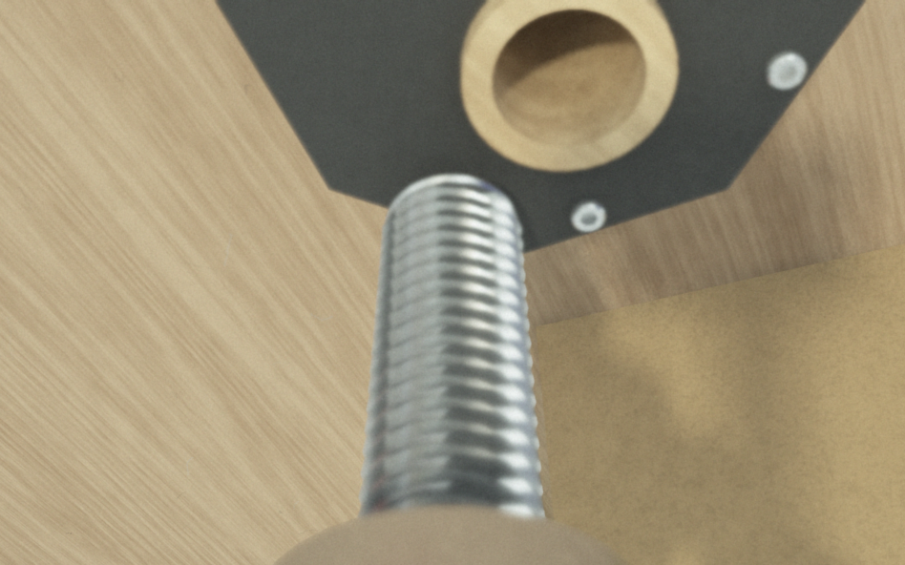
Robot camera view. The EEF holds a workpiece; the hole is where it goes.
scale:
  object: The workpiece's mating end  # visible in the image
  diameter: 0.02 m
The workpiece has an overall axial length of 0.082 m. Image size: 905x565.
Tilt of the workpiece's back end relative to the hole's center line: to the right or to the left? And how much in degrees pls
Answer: 0.0°

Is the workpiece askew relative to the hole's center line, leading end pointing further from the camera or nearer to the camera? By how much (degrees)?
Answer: 0.0°

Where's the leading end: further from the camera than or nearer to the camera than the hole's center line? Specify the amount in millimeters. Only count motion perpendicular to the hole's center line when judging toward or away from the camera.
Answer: further, 20.7 mm

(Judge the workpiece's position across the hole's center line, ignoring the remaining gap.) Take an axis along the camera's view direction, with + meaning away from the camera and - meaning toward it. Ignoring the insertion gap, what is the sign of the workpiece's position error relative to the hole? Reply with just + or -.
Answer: +

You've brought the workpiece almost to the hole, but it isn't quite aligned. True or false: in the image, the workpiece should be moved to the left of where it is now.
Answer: False

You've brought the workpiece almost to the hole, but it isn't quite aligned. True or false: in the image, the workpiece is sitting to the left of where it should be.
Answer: True
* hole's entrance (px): (568, 81)
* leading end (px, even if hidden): (451, 226)
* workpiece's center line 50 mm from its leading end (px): (451, 515)
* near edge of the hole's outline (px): (567, 8)
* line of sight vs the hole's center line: 30.0°
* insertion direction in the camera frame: [0.00, -0.66, 0.75]
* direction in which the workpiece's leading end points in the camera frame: [0.00, -0.66, 0.75]
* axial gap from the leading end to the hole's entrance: 2.2 mm
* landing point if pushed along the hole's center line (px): (451, 217)
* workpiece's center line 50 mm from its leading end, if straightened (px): (451, 515)
